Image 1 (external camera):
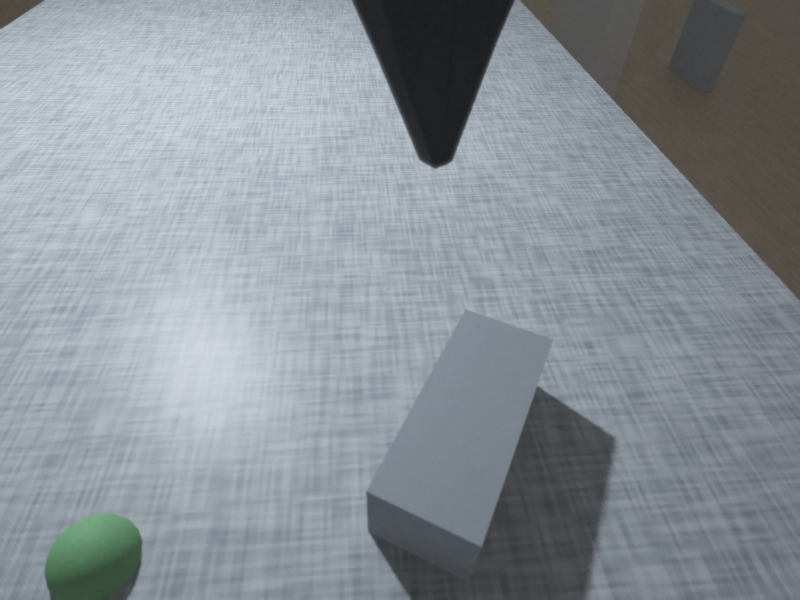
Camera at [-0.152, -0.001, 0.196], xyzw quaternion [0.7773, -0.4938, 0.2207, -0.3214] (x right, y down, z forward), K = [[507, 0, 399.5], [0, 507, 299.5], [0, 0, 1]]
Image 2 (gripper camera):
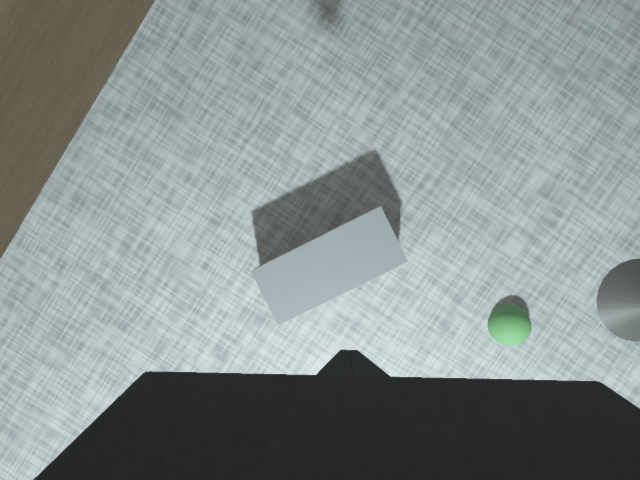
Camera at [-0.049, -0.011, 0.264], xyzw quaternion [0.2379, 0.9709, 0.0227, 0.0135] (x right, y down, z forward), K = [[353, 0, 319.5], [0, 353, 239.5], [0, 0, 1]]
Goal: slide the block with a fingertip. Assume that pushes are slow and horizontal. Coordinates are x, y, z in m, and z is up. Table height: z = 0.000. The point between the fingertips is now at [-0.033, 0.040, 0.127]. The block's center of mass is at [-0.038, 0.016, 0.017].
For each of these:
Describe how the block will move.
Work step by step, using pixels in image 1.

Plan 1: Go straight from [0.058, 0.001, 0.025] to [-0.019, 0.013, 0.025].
Center of mass: [466, 428]
Path: [558, 282] to [490, 384]
The line of the push goes through the center of mass.
That leaves almost no lever to turn it.
Answer: It slides along with almost no turn.
